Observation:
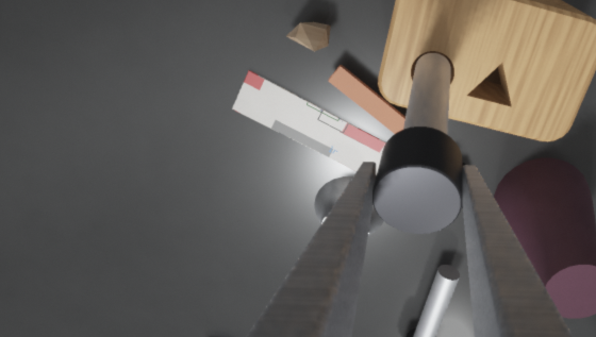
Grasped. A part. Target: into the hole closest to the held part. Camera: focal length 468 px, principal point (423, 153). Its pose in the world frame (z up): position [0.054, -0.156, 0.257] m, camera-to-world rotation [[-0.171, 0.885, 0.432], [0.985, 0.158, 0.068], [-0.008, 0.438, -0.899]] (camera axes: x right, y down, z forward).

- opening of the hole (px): (432, 72)
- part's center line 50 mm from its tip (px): (425, 132)
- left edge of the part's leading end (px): (415, 69)
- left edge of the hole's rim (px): (410, 73)
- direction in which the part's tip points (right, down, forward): [0.07, -0.57, 0.82]
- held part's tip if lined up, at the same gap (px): (432, 75)
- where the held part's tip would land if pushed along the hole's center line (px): (432, 67)
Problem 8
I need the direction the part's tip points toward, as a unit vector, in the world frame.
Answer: [-0.16, 0.03, -0.99]
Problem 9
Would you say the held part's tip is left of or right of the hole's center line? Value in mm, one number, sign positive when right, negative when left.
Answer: 0.2
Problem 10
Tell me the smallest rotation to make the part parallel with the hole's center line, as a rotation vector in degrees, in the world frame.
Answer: [-2, -9, 0]
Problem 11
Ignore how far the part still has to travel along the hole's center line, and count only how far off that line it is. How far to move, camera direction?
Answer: 2.3 mm away from the camera.
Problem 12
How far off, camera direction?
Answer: 2.3 mm too close to the camera.
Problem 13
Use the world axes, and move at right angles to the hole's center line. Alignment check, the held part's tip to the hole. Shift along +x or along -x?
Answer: +x
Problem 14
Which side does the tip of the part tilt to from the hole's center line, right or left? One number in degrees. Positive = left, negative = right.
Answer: -4
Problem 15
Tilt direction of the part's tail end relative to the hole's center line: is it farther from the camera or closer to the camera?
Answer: farther
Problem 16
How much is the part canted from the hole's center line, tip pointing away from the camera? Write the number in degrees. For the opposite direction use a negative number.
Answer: -9
